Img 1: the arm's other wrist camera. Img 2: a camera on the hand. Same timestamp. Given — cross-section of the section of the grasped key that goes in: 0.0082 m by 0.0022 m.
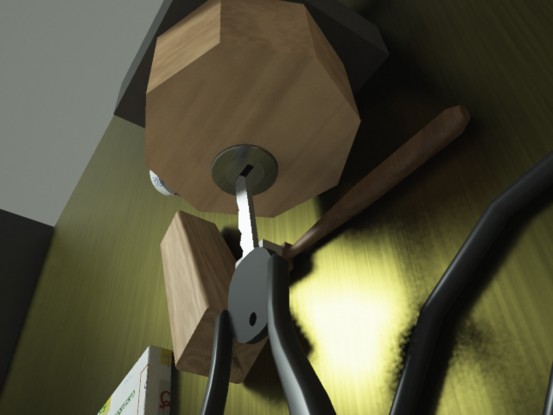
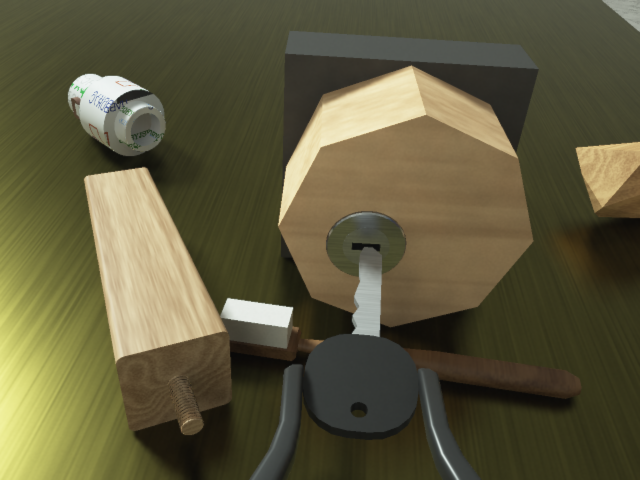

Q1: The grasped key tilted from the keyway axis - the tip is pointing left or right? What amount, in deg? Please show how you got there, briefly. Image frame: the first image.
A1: Tip at (240, 178)
50 mm back along its center line: (256, 306)
If it were straight, that would be at (243, 295)
The difference has a component of 12.1 px right
At about 3.47 px/mm, that's 12.1 / 3.47 = 3.5 mm
Its rear end leans asin(3.5 / 50) = 4° that way, so its tip points left
=> 4° left
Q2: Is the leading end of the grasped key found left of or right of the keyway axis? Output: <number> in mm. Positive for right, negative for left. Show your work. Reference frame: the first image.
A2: Tip at (240, 178), keyway at (244, 173)
Gap along the axis ≈ 4.2 mm
Pushed straight in, it lands at (240, 170)
Its miss has a component of 4.3 px left
Scale that way ≈ 2.8 px/mm
Offset = 4.3 / 2.8 = 1.5 mm
=> -1.5
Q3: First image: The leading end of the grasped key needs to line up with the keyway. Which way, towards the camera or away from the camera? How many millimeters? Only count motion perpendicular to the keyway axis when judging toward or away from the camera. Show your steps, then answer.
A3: The first image: tip at (240, 178), keyway at (244, 173)
The second image: tip at (368, 250), keyway at (366, 246)
Let g be the gap along the axis, d the offset away from the first image's camera, and s the offset to the right in the first image
s ≈ -1.5 mm
In the first image it looks 1.8 mm out along the axis: 0.66 g + 0.75 d = 1.8
In the second image it looks 0.6 mm across the axis (right is positive): -0.92 d + 0.39 s = 0.6
Solving: g = 4.2 mm, d = -1.3 mm
=> 1.3 mm away
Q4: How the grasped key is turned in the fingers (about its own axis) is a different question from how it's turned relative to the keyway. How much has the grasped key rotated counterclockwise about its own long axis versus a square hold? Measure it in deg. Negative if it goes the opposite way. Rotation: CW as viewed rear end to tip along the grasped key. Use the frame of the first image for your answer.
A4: 0
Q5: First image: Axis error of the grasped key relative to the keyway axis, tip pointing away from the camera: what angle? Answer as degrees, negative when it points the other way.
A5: -7
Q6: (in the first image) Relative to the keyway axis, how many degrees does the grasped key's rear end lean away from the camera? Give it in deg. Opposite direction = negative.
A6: 7
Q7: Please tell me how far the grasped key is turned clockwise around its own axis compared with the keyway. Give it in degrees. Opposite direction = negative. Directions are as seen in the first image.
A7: -2
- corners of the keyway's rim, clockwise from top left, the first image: (247, 163), (254, 166), (241, 182), (235, 179)
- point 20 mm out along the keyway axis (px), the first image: (246, 212)
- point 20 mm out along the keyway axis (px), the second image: (369, 290)
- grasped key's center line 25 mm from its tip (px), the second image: (364, 315)
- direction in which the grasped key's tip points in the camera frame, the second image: [0.10, -0.67, 0.73]
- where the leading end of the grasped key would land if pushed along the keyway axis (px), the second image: (367, 241)
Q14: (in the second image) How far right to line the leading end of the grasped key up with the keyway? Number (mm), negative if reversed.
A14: -0.6
